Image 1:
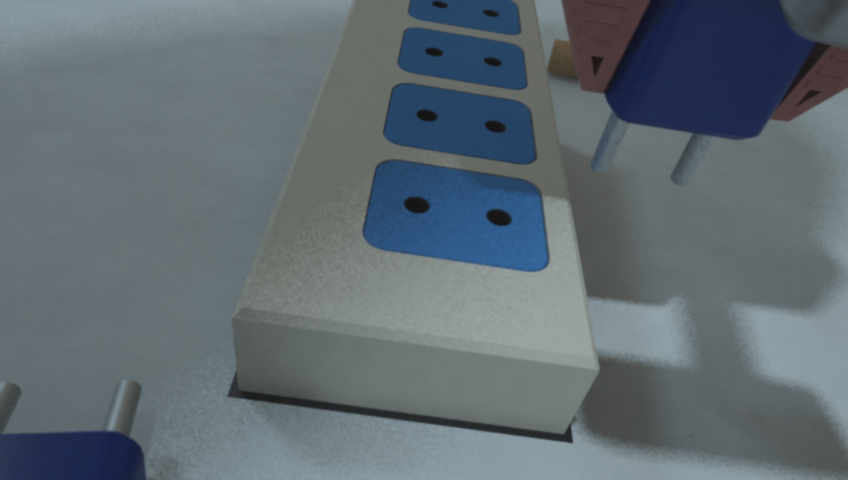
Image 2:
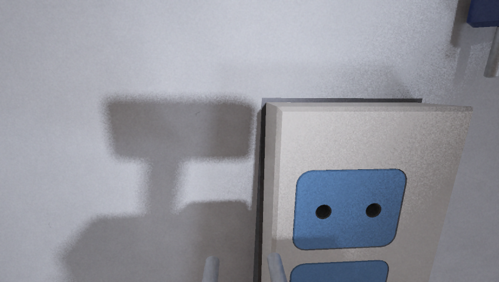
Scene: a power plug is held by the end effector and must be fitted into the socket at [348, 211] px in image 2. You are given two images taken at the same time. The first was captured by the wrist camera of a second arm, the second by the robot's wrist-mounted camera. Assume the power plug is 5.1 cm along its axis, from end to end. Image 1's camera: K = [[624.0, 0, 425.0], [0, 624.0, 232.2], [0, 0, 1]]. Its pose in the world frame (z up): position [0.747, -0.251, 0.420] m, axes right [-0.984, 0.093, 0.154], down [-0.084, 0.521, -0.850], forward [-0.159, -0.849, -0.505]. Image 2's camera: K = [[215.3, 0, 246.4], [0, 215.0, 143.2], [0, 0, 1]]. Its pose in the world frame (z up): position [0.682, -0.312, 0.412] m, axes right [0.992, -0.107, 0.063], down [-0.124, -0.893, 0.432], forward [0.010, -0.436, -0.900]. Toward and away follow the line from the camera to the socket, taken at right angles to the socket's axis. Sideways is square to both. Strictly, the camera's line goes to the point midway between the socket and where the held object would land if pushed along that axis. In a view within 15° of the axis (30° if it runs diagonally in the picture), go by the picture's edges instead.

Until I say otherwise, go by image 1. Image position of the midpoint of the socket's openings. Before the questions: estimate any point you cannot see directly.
[458, 211]
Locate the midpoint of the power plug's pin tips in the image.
[638, 175]
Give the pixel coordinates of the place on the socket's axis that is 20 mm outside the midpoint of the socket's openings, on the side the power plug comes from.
[475, 137]
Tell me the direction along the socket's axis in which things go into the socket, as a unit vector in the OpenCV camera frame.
[-0.14, 0.73, 0.66]
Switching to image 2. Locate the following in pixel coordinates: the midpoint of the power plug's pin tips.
[243, 258]
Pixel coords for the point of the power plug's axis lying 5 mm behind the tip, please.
[243, 271]
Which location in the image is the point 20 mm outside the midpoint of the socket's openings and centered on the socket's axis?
[386, 250]
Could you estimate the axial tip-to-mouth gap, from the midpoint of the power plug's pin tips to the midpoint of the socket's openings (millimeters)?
11.9
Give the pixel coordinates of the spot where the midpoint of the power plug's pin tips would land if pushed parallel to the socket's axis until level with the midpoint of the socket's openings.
[241, 234]
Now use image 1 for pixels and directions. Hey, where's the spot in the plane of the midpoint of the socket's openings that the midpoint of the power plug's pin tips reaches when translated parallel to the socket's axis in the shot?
[620, 214]
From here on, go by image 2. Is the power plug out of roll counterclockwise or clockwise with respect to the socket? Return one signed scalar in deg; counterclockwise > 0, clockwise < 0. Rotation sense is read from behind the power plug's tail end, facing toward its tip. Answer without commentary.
1
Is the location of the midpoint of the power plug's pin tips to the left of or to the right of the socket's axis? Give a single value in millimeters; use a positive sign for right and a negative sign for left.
-39.0
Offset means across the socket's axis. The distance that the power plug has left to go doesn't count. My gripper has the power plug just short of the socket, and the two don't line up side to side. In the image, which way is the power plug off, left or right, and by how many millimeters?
Left, 39.0 mm
